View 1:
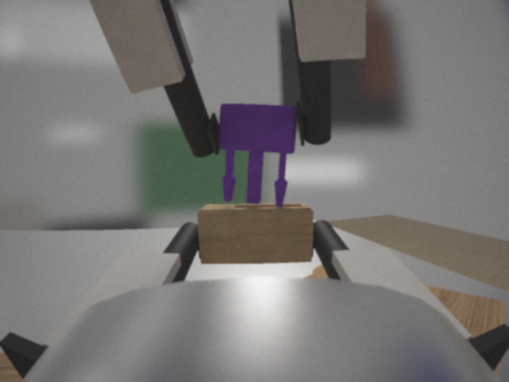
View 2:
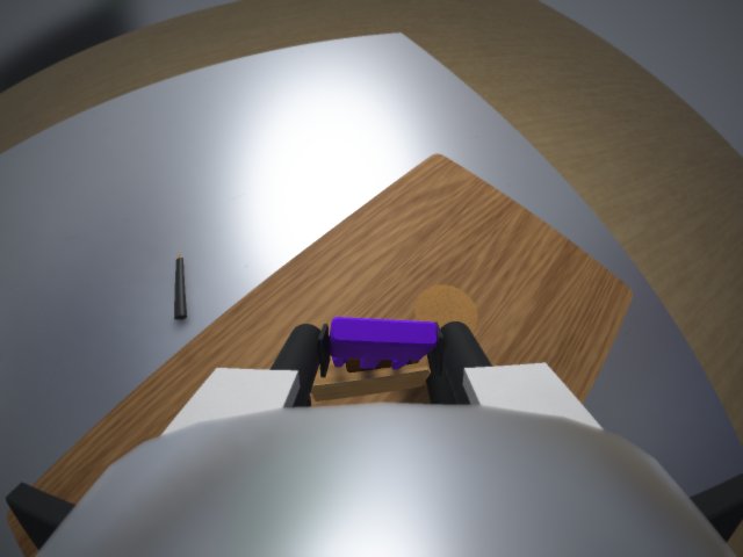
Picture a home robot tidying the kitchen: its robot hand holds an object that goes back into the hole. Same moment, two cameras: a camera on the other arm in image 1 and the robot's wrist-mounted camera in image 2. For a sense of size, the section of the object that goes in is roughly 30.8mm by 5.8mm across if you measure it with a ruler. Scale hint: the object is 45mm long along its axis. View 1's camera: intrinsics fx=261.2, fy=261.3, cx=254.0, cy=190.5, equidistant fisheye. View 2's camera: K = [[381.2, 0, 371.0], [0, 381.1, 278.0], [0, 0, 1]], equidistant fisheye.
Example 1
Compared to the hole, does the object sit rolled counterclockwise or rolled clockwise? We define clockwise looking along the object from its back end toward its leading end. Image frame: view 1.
Clockwise
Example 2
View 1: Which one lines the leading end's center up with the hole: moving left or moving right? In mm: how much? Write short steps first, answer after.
Leading end at [253, 202], hole at [268, 205]
Gap along the axis ≈ 1.8 mm
Pushed straight in, it lands at [253, 206]
Its miss has a component of 14.7 px left
Scale that way ≈ 2.1 px/mm
Offset = 14.7 / 2.1 = 7.0 mm
So: 7.0 mm right
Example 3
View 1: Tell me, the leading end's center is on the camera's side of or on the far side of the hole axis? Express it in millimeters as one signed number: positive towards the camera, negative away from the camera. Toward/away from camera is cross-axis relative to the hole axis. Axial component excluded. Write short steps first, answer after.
View 1: leading end at [253, 202], hole at [268, 205]
View 2: leading end at [367, 362], hole at [382, 360]
Let g be the gap along the axis, d the offset away from view 1's camera, and s the offset to the right in view 1
s ≈ -7.0 mm
In view 1 it looks 1.6 mm out along the axis: 0.98 g + 0.17 d = 1.6
In view 2 it looks -2.5 mm out along the axis: 0.32 g + 0.87 d + 0.37 s = -2.5
Solving: g = 1.7 mm, d = -0.5 mm
So: +0.5
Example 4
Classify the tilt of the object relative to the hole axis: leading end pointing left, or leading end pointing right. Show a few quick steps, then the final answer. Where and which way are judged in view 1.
Leading end at [253, 202]
30 mm back along its center line: [257, 138]
If it were straight, that would be at [252, 138]
The difference has a component of 4.8 px right
At about 2.17 px/mm, that's 4.8 / 2.17 = 2.2 mm
Its back end leans asin(2.2 / 30) = 4° that way, so its leading end points left
So: Left
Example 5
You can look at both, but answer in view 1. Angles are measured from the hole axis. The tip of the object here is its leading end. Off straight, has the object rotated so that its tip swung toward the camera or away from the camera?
Away from the camera
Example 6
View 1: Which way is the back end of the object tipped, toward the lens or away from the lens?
Toward the lens
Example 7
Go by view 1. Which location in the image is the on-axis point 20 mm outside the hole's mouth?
[267, 163]
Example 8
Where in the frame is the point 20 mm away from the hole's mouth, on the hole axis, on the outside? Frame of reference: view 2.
[387, 344]
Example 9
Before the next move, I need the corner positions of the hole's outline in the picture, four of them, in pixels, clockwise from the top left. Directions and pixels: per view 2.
[344, 357], [417, 347], [420, 362], [347, 373]
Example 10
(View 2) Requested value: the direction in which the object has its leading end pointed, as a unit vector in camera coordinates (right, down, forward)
[-0.14, 0.42, 0.90]
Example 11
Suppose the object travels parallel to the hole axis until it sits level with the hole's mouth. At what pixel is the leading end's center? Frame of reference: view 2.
[366, 363]
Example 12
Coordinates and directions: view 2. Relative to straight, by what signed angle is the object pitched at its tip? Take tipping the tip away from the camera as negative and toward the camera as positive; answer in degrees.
-4°
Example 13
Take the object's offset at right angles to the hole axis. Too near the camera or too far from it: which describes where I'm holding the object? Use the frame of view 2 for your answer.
Too near the camera.
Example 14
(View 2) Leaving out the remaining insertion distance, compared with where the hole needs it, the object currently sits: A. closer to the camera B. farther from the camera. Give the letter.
A
